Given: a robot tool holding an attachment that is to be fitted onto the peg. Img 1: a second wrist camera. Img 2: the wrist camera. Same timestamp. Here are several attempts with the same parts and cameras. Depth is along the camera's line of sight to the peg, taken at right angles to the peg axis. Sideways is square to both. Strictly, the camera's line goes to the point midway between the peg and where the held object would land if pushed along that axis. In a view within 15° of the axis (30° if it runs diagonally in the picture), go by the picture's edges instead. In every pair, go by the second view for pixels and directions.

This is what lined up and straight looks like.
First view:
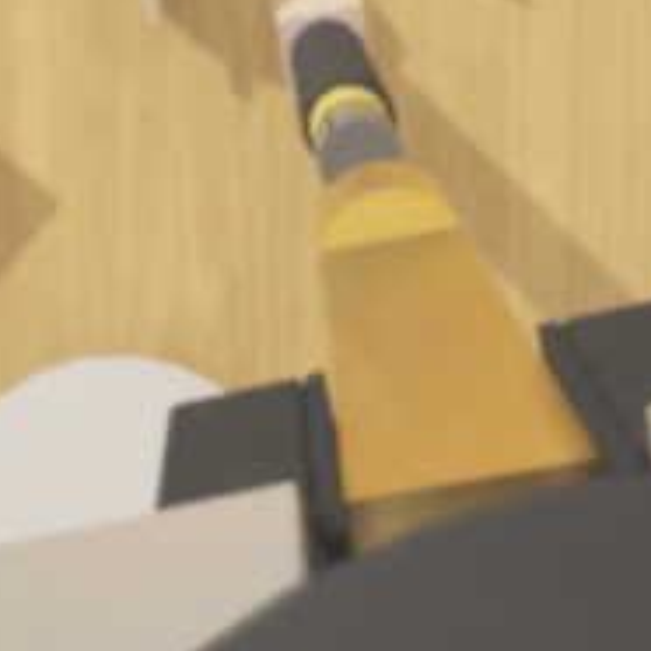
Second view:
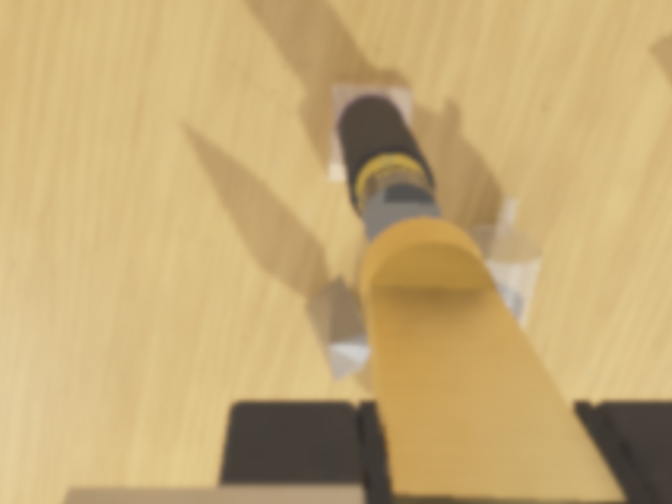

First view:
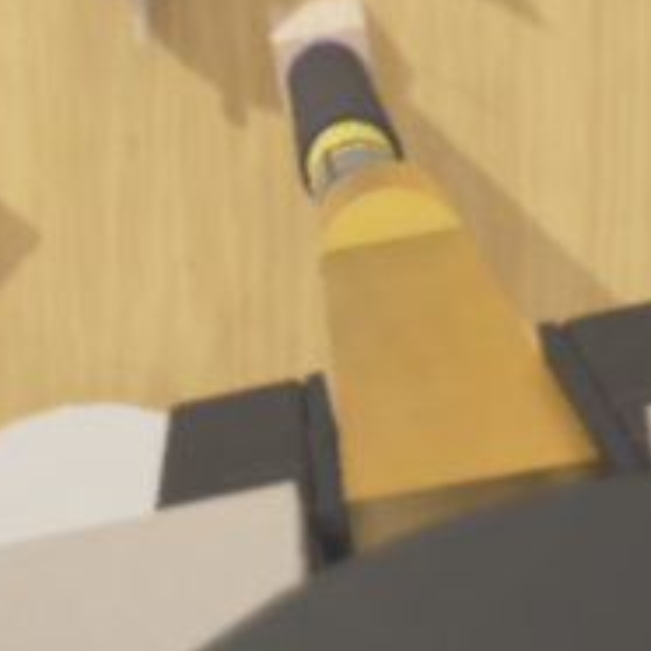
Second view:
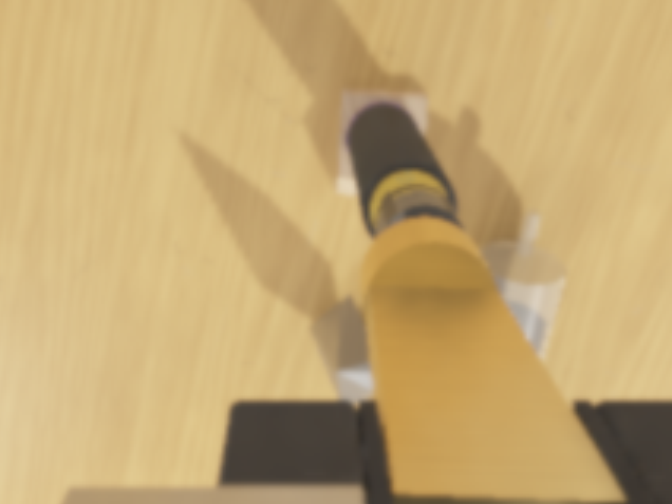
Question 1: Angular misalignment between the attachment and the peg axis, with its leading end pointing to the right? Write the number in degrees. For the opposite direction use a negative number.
0

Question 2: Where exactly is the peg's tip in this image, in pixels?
[424, 248]

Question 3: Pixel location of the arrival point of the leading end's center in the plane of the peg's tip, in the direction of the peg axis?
[414, 255]

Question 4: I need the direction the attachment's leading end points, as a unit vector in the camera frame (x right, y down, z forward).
[0.00, -0.30, 0.95]

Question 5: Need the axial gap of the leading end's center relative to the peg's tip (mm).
14 mm

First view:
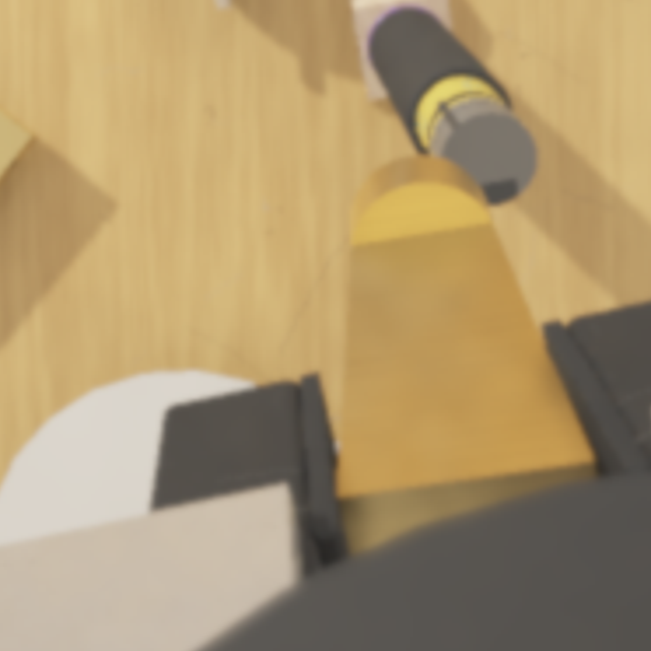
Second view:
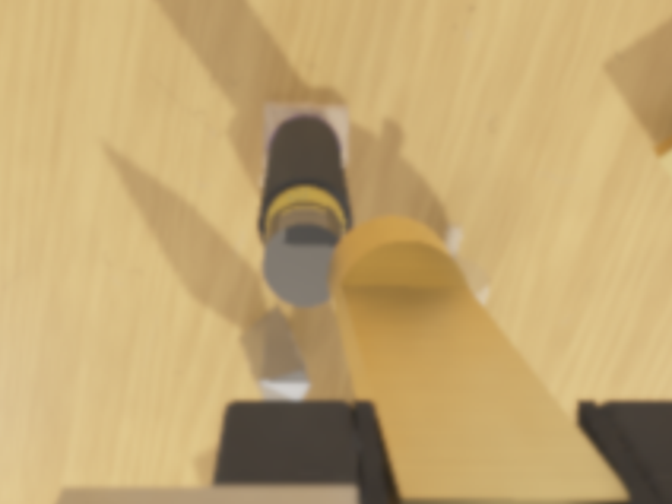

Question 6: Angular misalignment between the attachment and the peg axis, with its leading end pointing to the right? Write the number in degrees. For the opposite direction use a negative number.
-4

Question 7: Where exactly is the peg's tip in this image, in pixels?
[305, 265]

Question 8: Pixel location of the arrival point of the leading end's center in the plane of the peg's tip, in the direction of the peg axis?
[383, 252]

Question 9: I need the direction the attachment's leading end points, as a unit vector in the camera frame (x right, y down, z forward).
[-0.07, -0.30, 0.95]

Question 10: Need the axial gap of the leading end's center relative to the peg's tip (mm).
15 mm

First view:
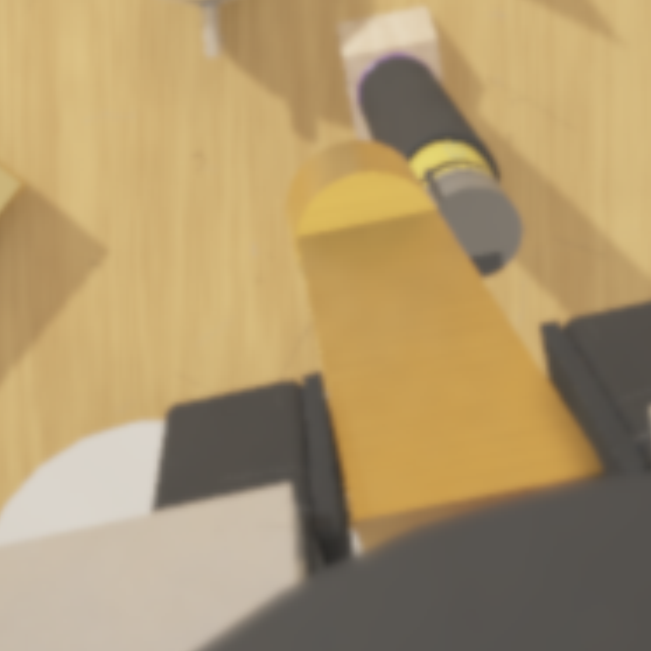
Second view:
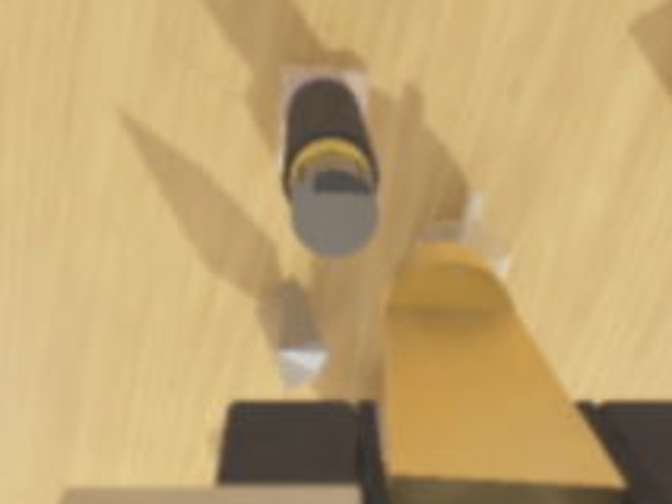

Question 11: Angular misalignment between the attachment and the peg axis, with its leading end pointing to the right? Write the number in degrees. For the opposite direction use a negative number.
2

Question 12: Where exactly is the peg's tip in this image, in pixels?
[334, 214]

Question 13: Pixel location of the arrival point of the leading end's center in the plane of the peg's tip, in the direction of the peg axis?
[435, 282]

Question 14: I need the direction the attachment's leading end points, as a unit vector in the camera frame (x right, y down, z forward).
[0.04, -0.24, 0.97]

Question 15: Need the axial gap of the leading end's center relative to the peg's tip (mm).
11 mm

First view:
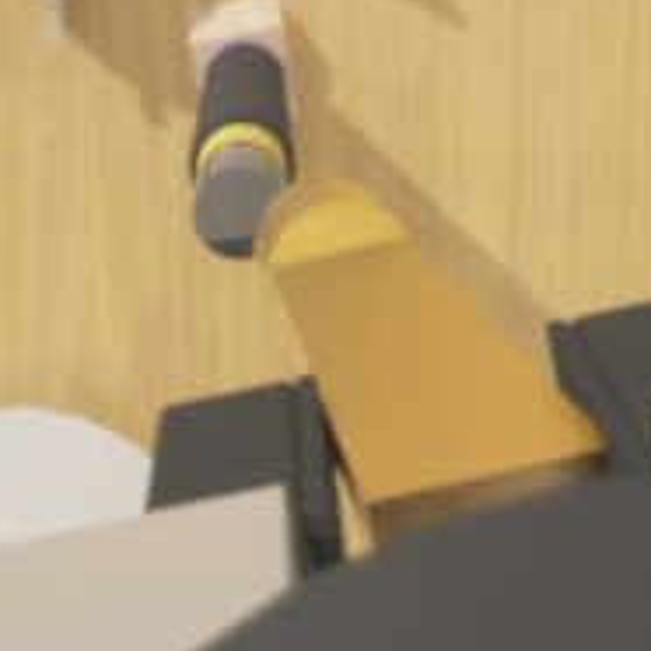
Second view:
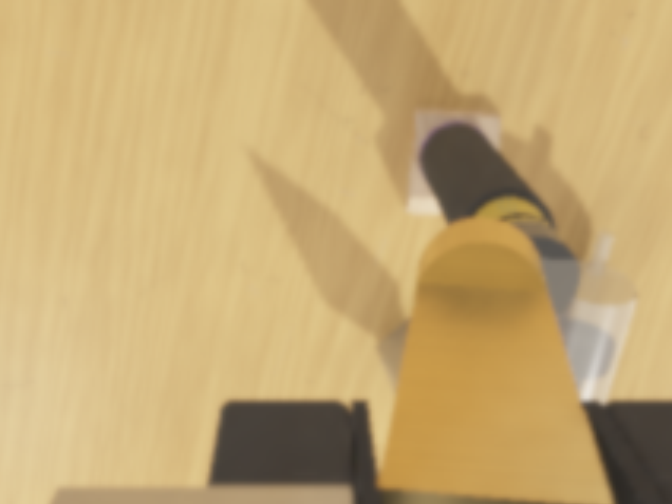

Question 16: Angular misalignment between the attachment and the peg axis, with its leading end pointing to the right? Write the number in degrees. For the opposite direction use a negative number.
6

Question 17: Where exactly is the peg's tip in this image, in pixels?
[535, 279]

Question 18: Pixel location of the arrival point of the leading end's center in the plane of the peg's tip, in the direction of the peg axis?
[469, 259]

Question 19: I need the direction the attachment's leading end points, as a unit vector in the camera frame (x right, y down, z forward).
[0.12, -0.30, 0.95]

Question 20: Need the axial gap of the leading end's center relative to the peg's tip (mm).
12 mm

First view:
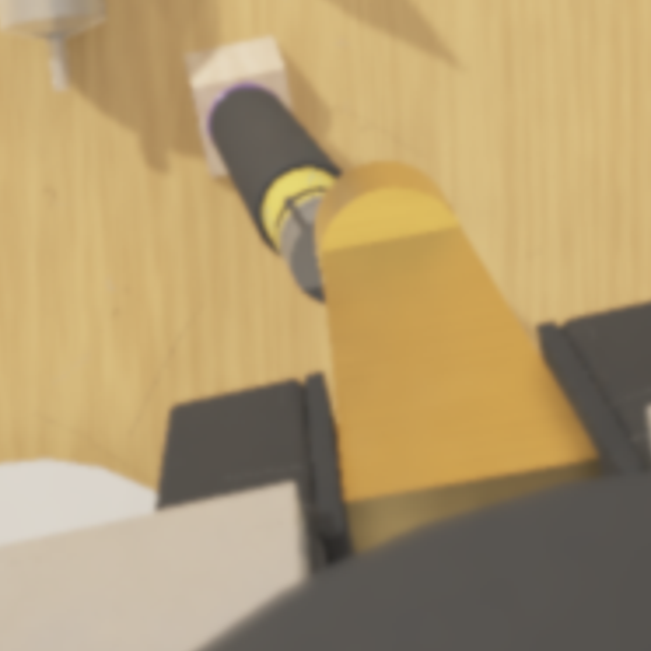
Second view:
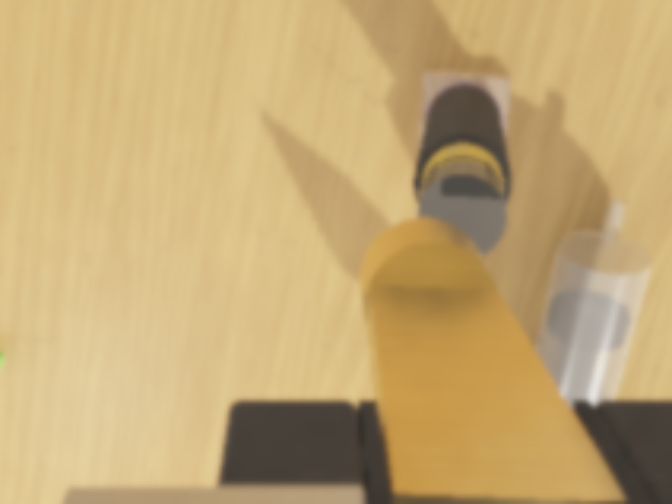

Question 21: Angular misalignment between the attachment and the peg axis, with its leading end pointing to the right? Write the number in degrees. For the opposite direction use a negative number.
-7

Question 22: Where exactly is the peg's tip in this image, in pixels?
[461, 218]

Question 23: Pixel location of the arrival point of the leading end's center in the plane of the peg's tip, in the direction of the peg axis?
[424, 259]

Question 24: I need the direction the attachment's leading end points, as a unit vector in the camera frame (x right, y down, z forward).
[0.00, -0.30, 0.95]

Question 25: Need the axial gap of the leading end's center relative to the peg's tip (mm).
12 mm
